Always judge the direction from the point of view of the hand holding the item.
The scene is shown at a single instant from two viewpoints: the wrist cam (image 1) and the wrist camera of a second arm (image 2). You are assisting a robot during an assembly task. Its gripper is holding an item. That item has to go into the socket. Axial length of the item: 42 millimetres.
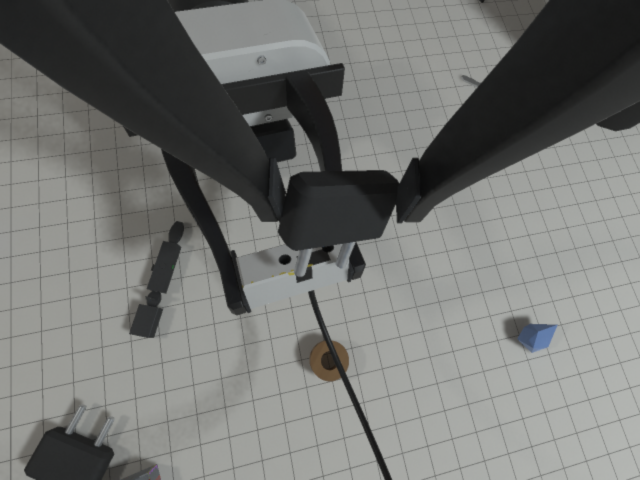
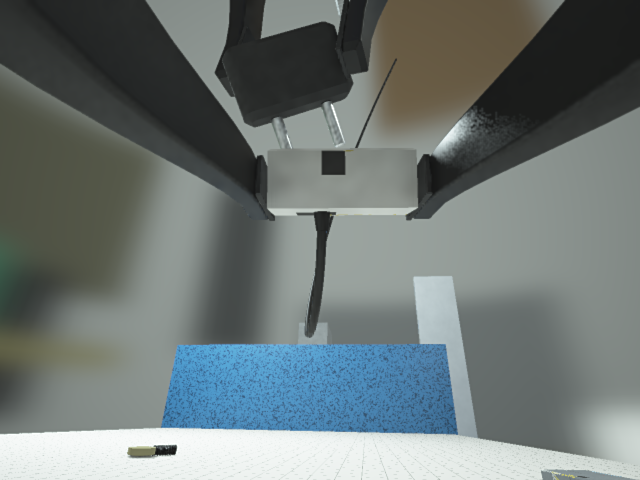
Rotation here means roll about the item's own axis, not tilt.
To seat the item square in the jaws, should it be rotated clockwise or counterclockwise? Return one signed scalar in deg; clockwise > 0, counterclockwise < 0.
29
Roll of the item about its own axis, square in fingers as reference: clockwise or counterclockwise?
counterclockwise
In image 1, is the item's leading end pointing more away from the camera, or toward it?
away
